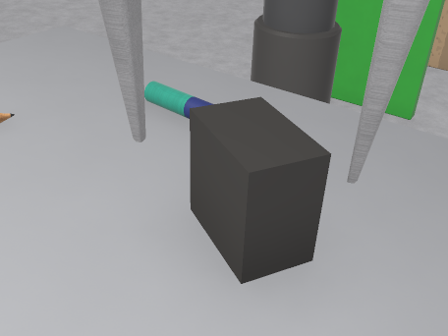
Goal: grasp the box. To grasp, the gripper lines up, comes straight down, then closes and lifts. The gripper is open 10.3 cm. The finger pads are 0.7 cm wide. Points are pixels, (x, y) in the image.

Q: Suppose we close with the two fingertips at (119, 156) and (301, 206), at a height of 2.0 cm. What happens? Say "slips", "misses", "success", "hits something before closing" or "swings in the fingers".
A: hits something before closing
